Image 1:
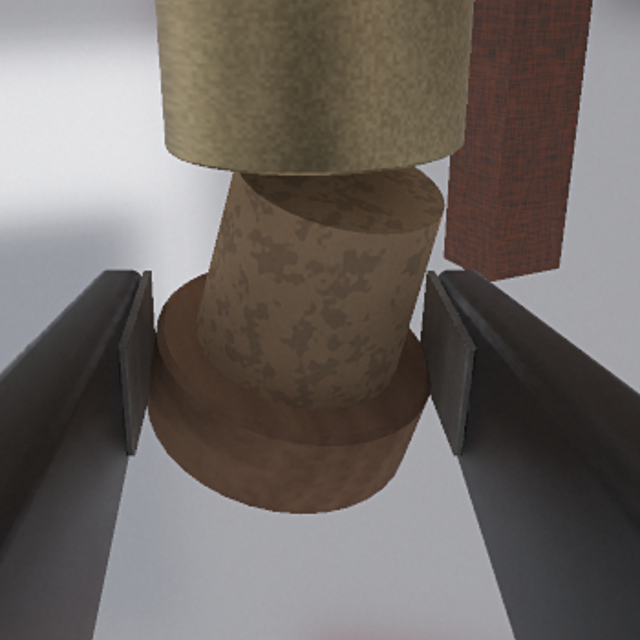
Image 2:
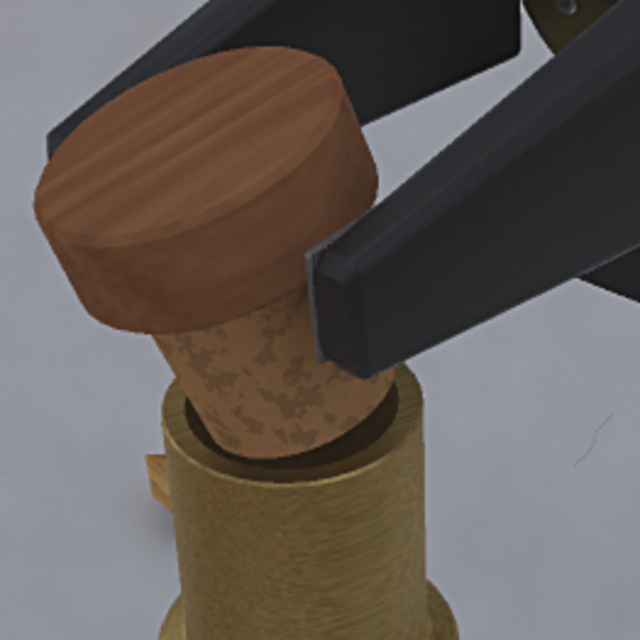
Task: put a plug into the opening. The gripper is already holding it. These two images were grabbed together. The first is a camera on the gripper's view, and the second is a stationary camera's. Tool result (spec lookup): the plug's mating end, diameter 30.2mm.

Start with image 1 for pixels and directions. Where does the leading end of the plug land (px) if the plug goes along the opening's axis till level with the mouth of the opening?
[341, 138]
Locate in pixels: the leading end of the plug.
[341, 178]
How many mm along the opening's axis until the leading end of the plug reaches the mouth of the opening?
5.2 mm
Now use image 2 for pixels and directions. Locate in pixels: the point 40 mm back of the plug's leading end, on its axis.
[190, 153]
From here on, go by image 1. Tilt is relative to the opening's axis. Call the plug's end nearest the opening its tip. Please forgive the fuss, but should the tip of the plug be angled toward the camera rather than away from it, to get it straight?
No
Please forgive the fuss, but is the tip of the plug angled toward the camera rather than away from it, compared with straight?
Yes
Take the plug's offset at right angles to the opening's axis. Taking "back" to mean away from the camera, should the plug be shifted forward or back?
forward
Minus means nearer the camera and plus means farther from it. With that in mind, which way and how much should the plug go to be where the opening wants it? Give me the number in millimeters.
-2.1 mm
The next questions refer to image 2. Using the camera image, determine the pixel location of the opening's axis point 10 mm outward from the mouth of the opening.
[287, 343]
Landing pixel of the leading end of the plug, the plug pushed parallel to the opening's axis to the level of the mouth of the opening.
[302, 418]
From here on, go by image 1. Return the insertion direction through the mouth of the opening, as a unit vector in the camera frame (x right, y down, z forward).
[-0.03, -0.93, -0.37]
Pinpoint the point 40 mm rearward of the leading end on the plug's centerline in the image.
[280, 400]
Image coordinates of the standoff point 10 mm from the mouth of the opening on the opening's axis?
[312, 218]
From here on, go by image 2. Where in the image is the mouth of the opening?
[291, 401]
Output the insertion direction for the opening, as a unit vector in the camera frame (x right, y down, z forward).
[0.08, 0.81, 0.59]
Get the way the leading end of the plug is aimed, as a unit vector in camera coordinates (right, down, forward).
[0.38, 0.75, 0.54]
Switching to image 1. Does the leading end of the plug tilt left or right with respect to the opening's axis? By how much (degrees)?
right, 13.2°
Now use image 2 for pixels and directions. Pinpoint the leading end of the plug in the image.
[300, 388]
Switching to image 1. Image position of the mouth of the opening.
[312, 142]
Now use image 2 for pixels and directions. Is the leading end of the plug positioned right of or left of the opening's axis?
right
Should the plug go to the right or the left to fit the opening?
It should go to the left.
